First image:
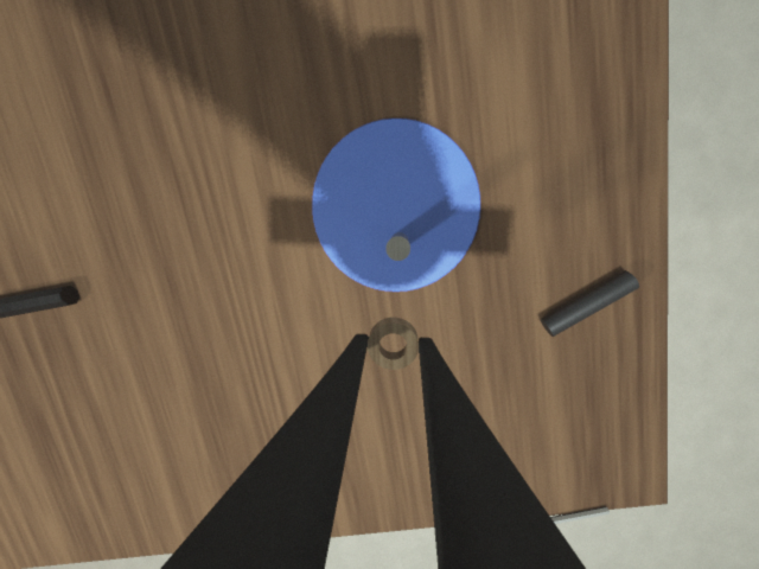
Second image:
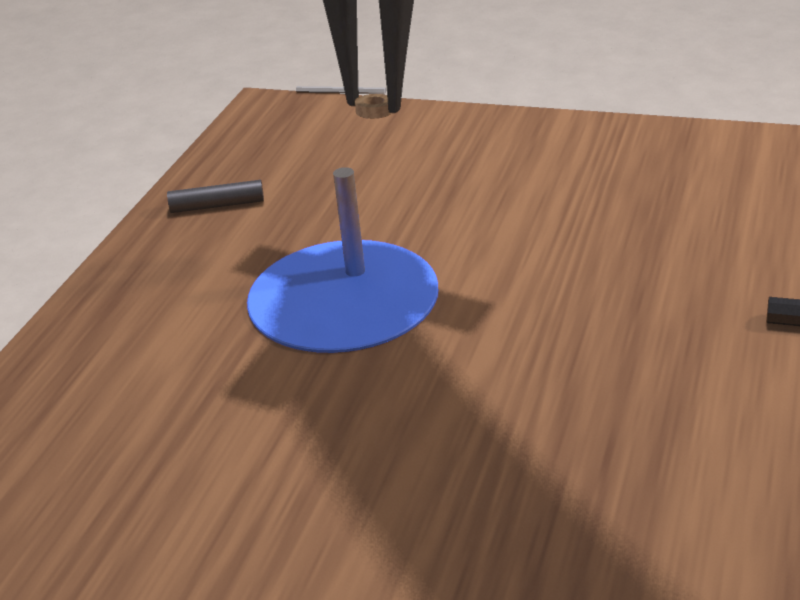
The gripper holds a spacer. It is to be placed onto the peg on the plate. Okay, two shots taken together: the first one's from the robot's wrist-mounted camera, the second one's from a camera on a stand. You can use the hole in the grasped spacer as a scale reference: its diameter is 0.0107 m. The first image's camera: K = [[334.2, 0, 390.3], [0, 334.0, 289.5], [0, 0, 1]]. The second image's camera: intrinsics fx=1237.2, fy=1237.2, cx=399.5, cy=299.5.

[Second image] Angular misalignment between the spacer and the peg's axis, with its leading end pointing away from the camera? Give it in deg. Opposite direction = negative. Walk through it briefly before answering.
Leading end at (374, 112)
10 mm back along its center line: (373, 93)
If it were straight, that would be at (372, 93)
The difference has a component of 0.7 px away from the camera
At about 0.86 px/mm, that's 0.7 / 0.86 = 0.8 mm
Its back end leans asin(0.8 / 10) = 5° that way, so its leading end points toward the camera
So: -5
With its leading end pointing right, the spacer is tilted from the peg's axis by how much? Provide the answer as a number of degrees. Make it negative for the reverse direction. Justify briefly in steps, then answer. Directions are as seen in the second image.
Leading end at (374, 112)
10 mm back along its center line: (373, 93)
If it were straight, that would be at (372, 93)
The difference has a component of 0.9 px right
At about 1.99 px/mm, that's 0.9 / 1.99 = 0.5 mm
Its back end leans asin(0.5 / 10) = 3° that way, so its leading end points left
So: -3
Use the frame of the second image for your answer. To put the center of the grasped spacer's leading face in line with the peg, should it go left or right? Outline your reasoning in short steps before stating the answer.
Leading end at (374, 112), peg at (343, 172)
Gap along the axis ≈ 17.0 mm
Pushed straight on, it lands at (377, 141)
Its miss has a component of 37.3 px right
Scale that way ≈ 1.98 px/mm
Offset = 37.3 / 1.98 = 18.8 mm
So: Left
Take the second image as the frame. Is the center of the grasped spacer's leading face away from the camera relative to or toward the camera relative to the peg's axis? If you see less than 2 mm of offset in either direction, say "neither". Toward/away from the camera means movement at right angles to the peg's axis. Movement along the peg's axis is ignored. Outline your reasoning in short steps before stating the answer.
Leading end at (374, 112), peg at (343, 172)
Gap along the axis ≈ 17.0 mm
Pushed straight on, it lands at (377, 141)
Its miss has a component of 26.6 px away from the camera
Scale that way ≈ 0.94 px/mm
Offset = 26.6 / 0.94 = 28.3 mm
So: Away
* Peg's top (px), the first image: (398, 248)
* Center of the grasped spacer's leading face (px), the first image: (393, 339)
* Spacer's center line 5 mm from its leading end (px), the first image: (393, 345)
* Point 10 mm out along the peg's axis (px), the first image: (397, 250)
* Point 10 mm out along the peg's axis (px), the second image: (341, 154)
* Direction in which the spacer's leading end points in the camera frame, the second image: [0.04, 0.87, 0.50]
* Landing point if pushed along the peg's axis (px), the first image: (394, 326)
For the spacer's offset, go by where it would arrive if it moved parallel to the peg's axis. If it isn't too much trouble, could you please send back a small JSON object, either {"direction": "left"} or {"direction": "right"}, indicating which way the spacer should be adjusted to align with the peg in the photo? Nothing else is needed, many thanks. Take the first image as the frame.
{"direction": "right"}
